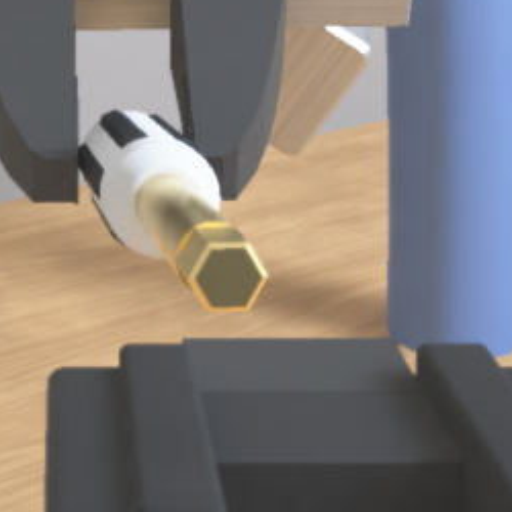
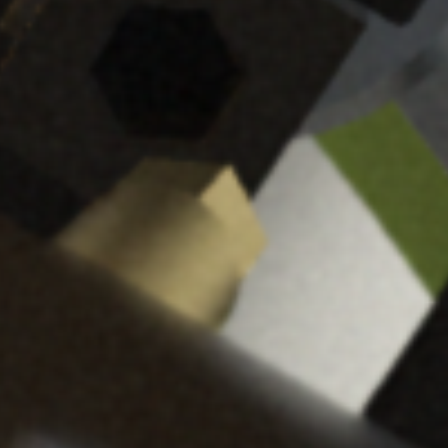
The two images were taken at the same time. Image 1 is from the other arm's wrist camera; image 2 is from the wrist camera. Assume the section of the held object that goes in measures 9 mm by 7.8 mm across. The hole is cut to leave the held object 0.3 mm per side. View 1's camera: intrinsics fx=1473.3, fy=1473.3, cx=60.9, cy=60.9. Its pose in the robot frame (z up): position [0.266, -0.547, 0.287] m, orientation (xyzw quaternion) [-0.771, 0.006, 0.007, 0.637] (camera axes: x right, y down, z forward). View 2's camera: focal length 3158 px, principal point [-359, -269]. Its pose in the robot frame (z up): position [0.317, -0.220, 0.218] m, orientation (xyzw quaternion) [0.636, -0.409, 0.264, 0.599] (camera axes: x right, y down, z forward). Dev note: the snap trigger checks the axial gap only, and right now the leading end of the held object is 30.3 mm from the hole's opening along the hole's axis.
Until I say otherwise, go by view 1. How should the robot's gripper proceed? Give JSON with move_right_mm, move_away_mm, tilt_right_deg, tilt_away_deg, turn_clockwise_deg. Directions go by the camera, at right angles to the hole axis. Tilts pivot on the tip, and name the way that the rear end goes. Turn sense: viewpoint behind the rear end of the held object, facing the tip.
{"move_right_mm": 0.5, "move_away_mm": 4.1, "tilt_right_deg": 6, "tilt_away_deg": -5, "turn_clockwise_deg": 0}
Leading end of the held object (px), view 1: [229, 278]
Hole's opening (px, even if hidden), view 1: [284, 428]
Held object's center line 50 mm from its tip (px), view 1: [164, 202]
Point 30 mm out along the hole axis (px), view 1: [244, 310]
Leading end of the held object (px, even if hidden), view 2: [186, 231]
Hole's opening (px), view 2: [165, 75]
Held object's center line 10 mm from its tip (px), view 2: [152, 270]
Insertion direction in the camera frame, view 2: [0.20, -0.06, 0.98]
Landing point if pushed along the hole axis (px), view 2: [201, 130]
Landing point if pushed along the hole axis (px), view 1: [266, 390]
